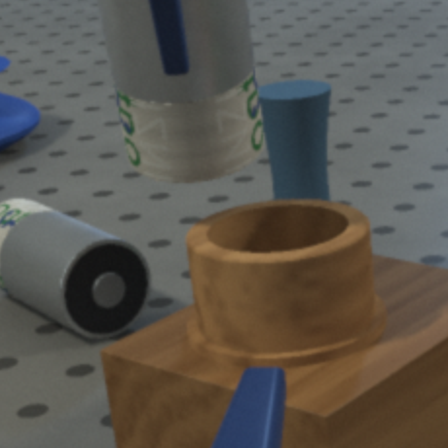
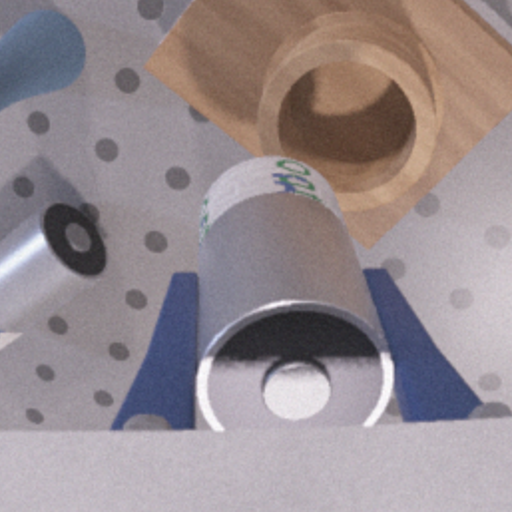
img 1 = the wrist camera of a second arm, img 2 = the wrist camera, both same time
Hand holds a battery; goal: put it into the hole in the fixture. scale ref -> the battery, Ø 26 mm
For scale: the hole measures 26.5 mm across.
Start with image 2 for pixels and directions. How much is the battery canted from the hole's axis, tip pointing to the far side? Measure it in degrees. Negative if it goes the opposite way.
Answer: 3.3

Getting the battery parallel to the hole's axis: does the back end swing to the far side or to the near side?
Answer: far side
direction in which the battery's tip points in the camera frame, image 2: [-0.01, -0.50, 0.87]

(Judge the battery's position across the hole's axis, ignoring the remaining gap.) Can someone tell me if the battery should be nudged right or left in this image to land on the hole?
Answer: It should be nudged right.

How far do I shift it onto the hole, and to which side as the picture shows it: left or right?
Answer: 8.3 mm to the right
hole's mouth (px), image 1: (277, 227)
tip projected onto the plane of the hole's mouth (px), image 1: (204, 211)
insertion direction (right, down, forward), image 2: [0.23, -0.49, 0.84]

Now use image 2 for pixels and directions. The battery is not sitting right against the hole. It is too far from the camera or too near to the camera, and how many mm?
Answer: Too far from the camera, by 17.4 mm.

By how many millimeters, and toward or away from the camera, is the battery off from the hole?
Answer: 17.4 mm away from the camera.
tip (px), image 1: (196, 149)
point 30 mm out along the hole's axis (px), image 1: (261, 65)
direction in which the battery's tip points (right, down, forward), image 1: [0.06, 0.77, 0.64]
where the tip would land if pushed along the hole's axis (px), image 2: (280, 195)
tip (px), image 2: (269, 221)
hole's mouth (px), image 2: (346, 129)
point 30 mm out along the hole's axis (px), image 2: (332, 189)
